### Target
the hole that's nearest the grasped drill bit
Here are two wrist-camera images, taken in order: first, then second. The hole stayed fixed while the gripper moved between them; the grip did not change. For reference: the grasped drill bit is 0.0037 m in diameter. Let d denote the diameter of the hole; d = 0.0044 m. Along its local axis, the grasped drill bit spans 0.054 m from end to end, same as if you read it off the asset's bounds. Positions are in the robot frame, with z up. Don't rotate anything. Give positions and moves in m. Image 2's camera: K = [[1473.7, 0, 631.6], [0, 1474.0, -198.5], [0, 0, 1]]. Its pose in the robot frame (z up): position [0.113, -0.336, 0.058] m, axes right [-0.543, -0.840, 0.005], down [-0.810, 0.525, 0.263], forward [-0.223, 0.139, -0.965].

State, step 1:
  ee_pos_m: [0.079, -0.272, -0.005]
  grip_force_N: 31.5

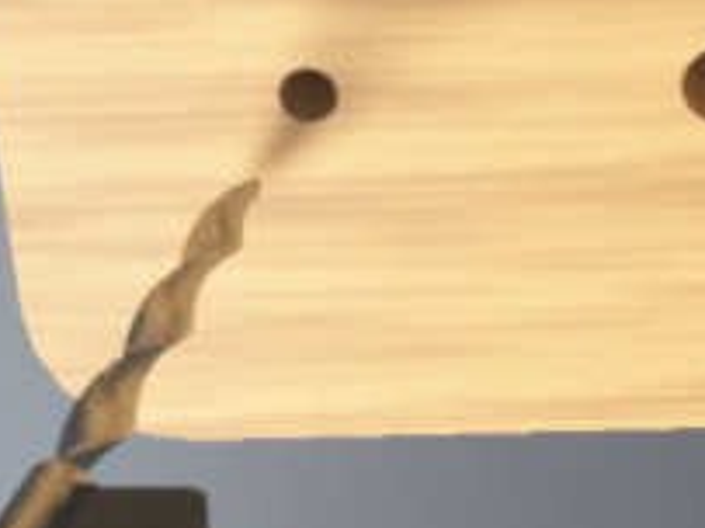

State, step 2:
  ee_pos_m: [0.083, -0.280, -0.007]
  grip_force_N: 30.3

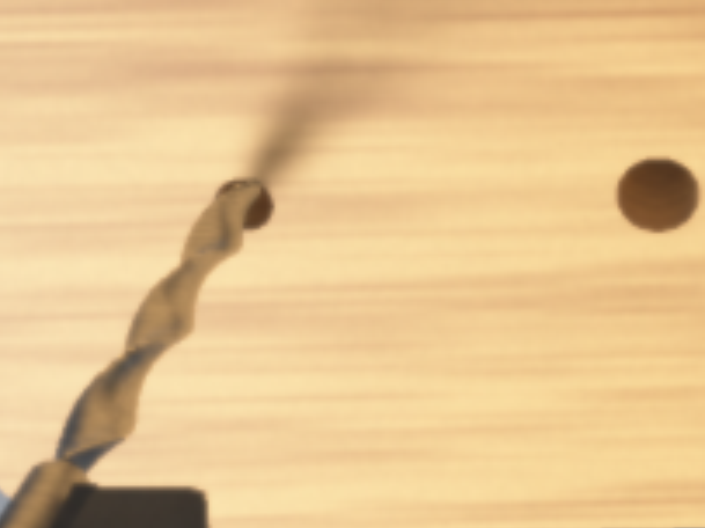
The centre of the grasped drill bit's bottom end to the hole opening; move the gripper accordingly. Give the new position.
[0.082, -0.279, -0.007]
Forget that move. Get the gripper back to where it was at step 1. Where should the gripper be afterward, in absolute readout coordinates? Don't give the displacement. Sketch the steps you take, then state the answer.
Now at [0.083, -0.280, -0.007]
Move by [-0.004, 0.008, 0.002]
x: 0.083 - 0.004 = 0.079
y: -0.280 + 0.008 = -0.272
z: -0.007 + 0.002 = -0.005
So: [0.079, -0.272, -0.005]
